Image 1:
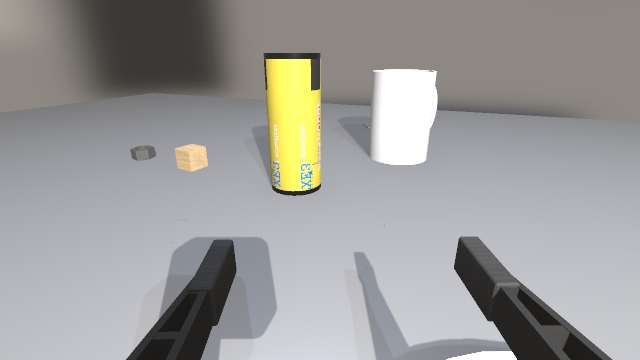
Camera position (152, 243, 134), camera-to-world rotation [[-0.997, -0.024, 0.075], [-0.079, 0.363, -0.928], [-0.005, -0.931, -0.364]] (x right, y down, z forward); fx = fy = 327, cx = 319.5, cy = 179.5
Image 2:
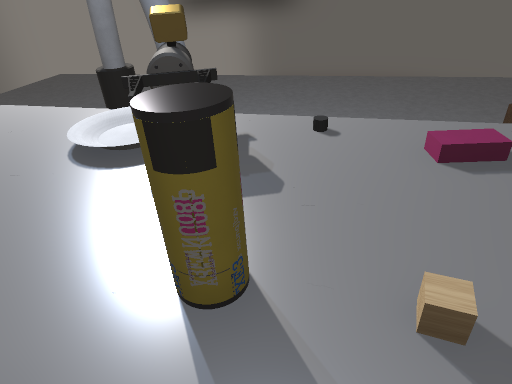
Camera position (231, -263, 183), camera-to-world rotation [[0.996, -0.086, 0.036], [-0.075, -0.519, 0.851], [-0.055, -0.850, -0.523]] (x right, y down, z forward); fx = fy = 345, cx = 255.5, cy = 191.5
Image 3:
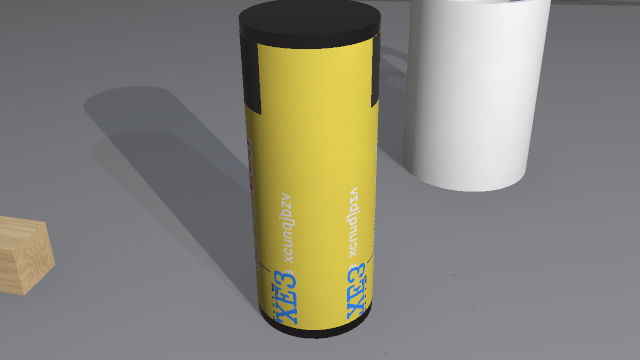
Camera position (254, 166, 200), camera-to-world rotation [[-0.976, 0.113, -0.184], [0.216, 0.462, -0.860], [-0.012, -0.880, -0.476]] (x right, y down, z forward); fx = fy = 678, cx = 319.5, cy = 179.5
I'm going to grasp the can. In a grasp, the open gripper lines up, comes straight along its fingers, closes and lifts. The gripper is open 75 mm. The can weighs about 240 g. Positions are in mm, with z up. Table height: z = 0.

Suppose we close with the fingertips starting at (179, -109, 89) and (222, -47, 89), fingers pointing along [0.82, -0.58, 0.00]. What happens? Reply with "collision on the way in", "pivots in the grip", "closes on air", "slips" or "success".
success
